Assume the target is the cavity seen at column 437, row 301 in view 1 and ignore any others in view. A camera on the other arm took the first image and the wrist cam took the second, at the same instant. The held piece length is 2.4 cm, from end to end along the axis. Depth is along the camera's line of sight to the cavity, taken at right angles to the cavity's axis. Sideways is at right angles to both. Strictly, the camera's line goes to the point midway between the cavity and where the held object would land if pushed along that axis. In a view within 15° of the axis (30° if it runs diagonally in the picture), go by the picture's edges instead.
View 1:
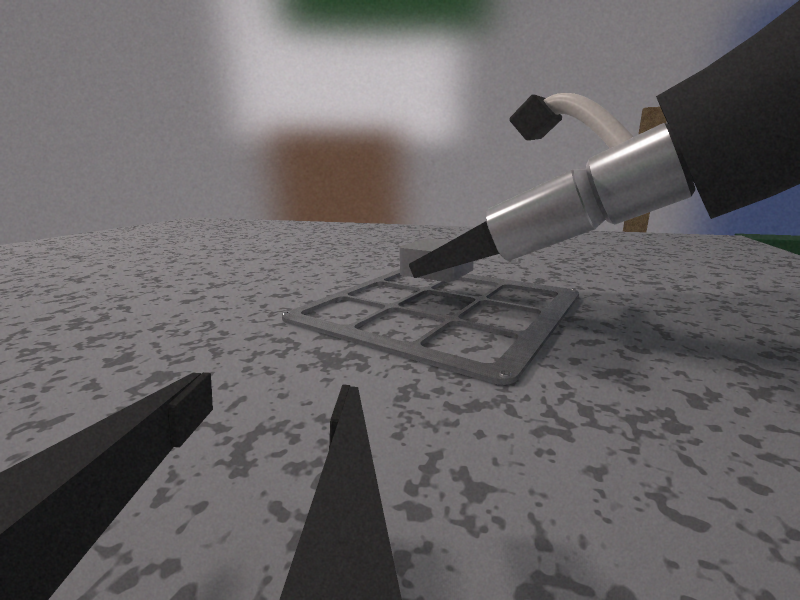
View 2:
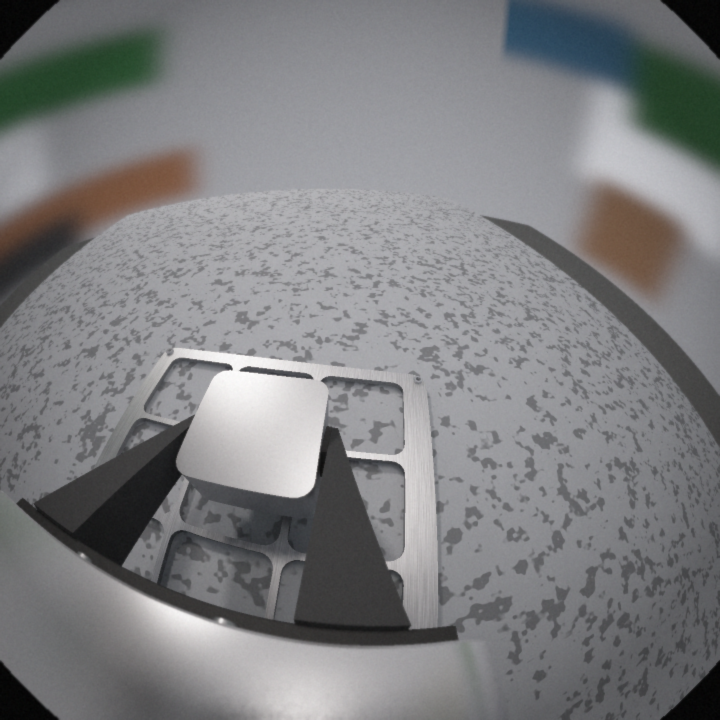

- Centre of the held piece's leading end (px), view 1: (437, 271)
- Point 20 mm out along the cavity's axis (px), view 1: (437, 278)
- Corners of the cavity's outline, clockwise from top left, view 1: (394, 305), (426, 289), (478, 298), (450, 317)
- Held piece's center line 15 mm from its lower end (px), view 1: (437, 254)
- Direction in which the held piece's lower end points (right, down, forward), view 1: [0.01, 0.95, 0.31]
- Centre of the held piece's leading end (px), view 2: (265, 455)
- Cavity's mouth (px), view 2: (236, 486)
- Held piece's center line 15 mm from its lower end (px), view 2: (258, 436)
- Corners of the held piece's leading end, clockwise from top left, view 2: (230, 402), (330, 414), (316, 520), (195, 496)
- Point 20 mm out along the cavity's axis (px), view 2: (224, 468)
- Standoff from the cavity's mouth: 2.11 cm
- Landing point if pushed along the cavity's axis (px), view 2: (273, 475)
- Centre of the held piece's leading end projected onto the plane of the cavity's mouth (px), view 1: (436, 294)
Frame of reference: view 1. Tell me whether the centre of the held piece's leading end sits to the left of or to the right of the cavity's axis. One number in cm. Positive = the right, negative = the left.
-0.05
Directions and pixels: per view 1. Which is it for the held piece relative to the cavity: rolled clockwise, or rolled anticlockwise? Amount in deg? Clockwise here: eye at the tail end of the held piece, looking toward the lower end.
1.4 degrees anticlockwise
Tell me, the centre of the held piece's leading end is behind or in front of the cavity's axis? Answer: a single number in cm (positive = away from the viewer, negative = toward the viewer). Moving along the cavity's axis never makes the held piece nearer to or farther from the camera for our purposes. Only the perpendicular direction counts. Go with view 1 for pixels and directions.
1.94
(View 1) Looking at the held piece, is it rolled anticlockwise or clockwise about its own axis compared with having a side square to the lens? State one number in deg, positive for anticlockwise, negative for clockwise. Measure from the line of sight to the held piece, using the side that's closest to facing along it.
-27.4
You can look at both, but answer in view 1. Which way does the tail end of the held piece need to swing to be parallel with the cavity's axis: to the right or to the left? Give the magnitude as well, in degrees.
0.0 degrees
